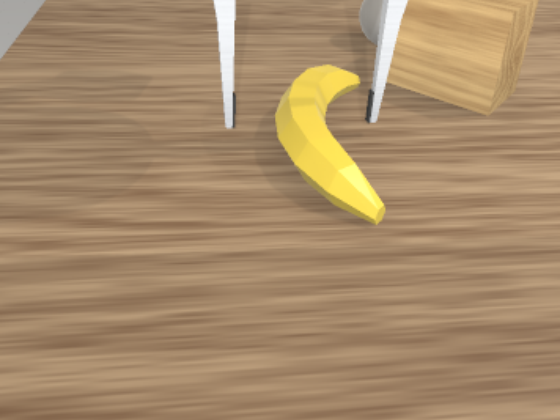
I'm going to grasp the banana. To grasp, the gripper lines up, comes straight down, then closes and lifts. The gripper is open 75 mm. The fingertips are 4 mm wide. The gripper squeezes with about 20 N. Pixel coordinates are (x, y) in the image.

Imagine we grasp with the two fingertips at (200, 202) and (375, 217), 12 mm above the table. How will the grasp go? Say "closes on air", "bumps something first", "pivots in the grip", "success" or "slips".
closes on air
